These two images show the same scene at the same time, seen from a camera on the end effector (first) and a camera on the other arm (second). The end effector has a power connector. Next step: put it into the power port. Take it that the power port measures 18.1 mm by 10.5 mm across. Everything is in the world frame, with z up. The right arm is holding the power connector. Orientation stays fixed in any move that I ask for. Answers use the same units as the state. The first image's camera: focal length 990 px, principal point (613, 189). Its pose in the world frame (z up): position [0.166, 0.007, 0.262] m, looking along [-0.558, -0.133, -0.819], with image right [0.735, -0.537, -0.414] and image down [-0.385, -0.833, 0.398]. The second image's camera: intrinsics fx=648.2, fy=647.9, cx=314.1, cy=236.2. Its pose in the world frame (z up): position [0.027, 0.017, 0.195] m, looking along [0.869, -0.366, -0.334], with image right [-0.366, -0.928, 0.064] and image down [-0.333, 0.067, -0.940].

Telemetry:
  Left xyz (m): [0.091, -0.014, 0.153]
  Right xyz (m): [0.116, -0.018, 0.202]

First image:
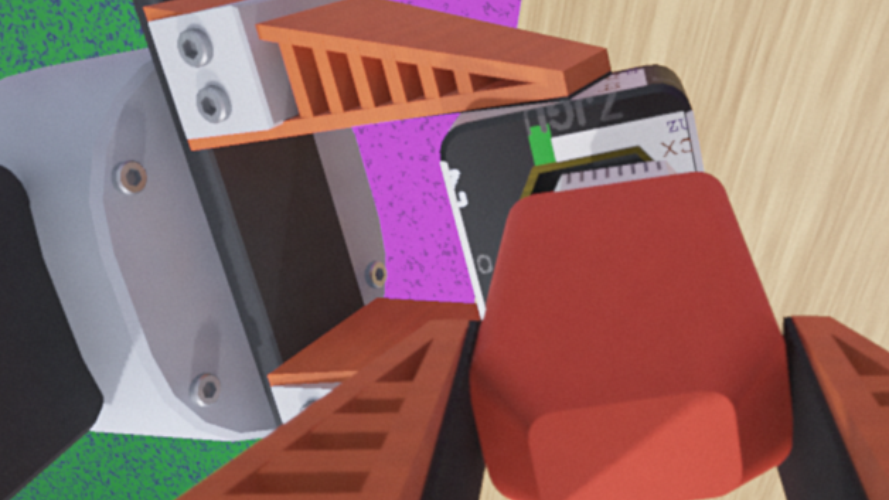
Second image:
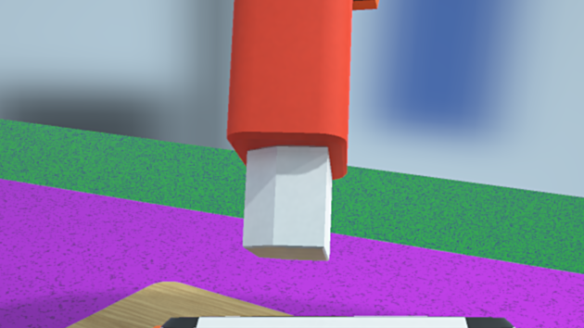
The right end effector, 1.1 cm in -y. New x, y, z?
[0.116, -0.029, 0.202]
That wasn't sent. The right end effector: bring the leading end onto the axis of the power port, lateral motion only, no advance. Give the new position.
[0.113, -0.018, 0.204]
